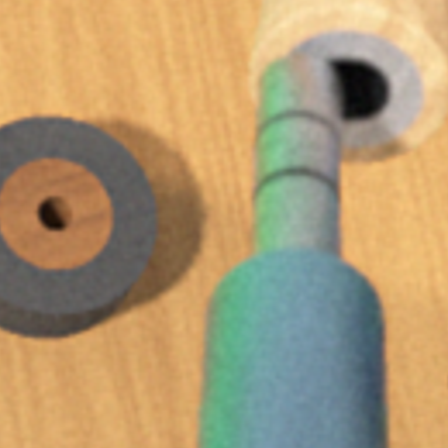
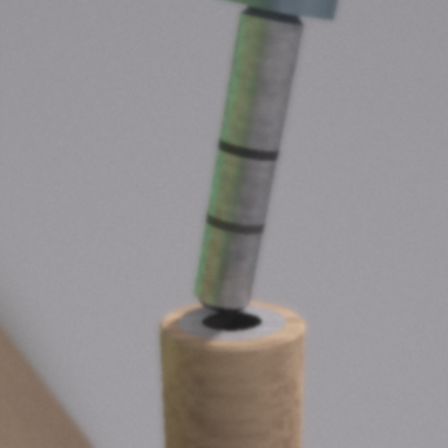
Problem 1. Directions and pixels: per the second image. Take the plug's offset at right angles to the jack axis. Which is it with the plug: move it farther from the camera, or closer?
Move it closer to the camera, 4 mm.
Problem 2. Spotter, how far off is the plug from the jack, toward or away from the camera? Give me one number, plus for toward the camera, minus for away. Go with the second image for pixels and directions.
-4 mm
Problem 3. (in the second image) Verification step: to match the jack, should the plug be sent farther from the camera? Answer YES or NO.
NO
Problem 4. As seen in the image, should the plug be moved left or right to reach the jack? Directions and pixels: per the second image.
Right
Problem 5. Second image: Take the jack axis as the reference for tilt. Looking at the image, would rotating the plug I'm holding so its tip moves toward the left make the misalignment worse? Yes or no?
Yes
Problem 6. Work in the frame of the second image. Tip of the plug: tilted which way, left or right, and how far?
11° to the left
